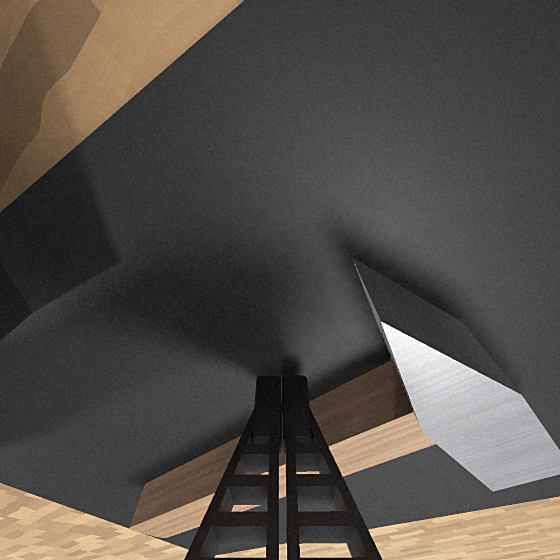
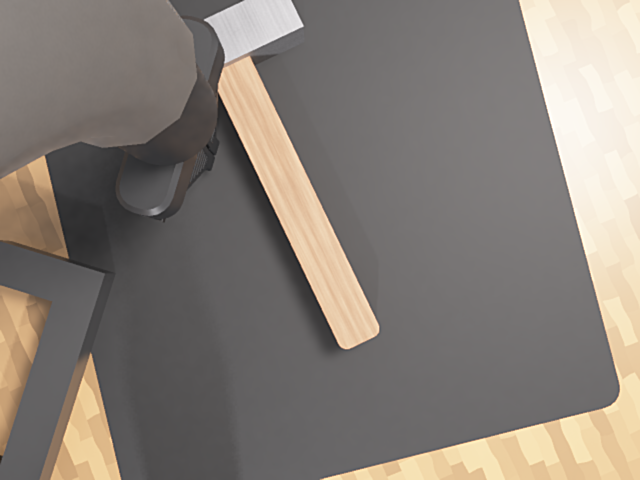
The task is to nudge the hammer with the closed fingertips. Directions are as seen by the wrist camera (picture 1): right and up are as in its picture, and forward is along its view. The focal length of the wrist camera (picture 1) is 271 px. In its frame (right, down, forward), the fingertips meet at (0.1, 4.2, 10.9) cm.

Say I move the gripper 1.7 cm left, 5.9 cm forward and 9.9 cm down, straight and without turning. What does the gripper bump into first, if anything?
The hammer
